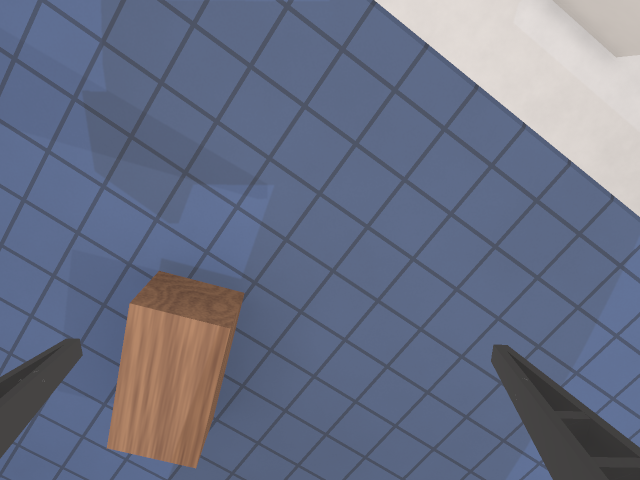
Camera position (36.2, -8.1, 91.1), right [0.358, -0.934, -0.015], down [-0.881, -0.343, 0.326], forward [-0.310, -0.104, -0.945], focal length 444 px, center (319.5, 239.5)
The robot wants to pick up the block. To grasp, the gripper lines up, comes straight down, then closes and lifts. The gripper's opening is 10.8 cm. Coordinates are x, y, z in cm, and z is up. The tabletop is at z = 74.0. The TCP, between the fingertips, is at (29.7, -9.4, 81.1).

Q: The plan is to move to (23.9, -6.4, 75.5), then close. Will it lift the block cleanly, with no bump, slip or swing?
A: Yes
